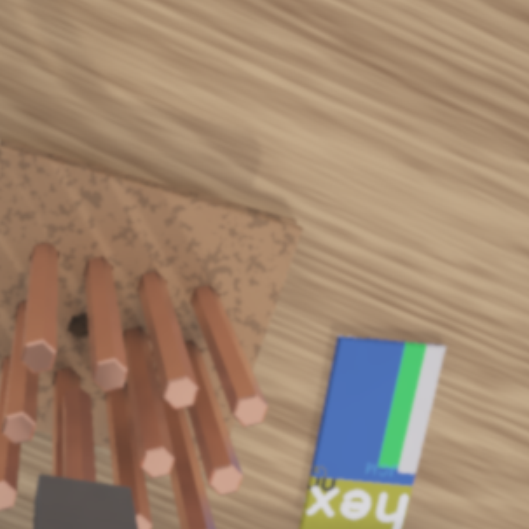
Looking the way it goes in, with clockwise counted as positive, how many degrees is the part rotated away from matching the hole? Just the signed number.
-6

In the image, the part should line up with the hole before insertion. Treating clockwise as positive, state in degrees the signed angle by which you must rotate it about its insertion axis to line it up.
+6°

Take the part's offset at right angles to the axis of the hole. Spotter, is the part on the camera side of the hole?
No

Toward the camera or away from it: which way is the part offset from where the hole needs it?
Away

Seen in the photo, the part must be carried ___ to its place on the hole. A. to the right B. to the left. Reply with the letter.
A

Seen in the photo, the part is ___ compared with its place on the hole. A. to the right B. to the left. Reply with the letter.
B

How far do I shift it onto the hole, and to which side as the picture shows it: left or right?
2 mm to the right
